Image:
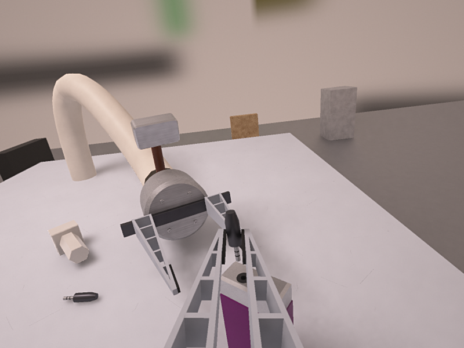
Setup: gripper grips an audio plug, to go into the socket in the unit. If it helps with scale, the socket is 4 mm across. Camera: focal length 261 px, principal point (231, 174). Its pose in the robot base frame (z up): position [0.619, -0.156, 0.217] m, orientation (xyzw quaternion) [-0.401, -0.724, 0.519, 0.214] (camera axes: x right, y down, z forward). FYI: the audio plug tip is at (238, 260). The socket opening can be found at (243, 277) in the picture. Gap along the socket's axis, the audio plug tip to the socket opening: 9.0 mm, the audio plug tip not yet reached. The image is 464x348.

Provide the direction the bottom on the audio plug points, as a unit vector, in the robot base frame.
[0.03, 0.08, -1.00]
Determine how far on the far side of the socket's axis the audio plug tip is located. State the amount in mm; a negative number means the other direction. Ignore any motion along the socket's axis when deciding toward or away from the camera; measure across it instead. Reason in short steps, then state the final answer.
Bottom at (238, 260), socket at (243, 277)
Gap along the axis ≈ 9.0 mm
Pushed straight in, it lands at (239, 270)
Its miss has a component of 7.5 px away from the camera
Scale that way ≈ 1.04 px/mm
Offset = 7.5 / 1.04 = 7.2 mm
Answer: 7.2
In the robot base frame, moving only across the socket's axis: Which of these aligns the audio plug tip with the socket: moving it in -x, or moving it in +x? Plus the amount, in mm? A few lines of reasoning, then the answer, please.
Move right ≈ 2.1 mm, along [-0.63, 0.78, 0.00]
Move away from the camera ≈ -7.3 mm, along [-0.78, -0.63, 0.00]
x: 2.1 × -0.63 + -7.3 × -0.78 = 4.4 mm
Answer: +x, 4.4 mm
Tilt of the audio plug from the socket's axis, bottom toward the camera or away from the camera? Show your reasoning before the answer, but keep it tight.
Bottom at (238, 260)
30 mm back along its center line: (232, 222)
If it were straight, that would be at (233, 223)
The difference has a component of 1.8 px away from the camera
At about 0.82 px/mm, that's 1.8 / 0.82 = 2.2 mm
Its back end leans asin(2.2 / 30) = 4° that way, so its bottom points toward the camera
Answer: Toward
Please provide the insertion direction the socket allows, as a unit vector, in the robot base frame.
[0.00, 0.00, -1.00]
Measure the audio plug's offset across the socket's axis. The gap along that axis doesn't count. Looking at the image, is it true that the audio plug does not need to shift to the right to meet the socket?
No
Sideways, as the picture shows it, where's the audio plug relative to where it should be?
Too far left
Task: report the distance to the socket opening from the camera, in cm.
19.2 cm
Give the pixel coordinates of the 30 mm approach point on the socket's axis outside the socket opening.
(239, 241)
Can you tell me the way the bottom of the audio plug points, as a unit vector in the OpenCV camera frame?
[0.15, 0.94, 0.30]
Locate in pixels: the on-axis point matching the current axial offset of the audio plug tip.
(242, 267)
